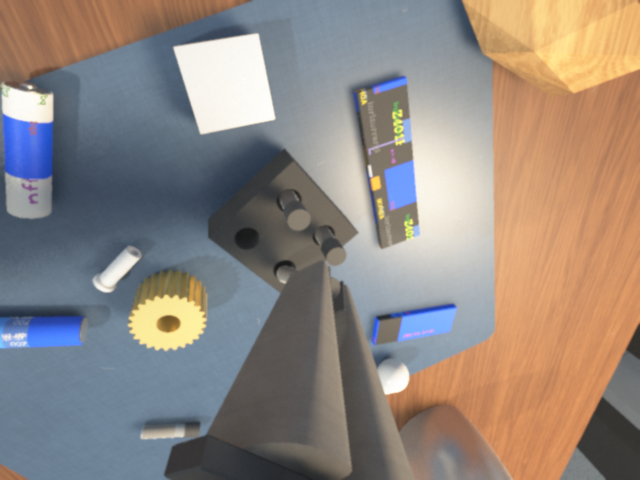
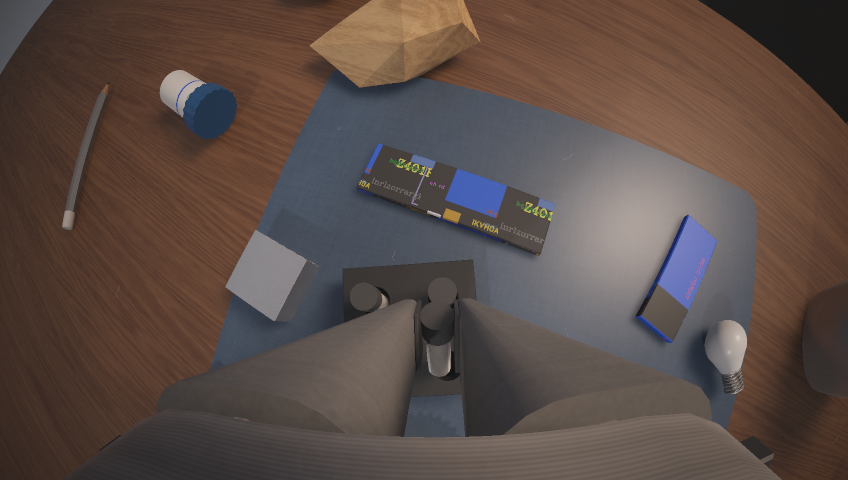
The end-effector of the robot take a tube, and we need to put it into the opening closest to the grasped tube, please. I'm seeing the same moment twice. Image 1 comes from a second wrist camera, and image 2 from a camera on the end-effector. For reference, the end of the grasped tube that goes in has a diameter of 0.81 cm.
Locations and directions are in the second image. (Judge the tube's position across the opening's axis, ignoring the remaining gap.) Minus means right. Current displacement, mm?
3.0 mm
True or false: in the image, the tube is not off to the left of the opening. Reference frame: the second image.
False
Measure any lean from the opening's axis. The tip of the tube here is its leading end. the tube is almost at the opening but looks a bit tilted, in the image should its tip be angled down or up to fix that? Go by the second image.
its tip should be angled up.
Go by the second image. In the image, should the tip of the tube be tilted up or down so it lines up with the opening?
up
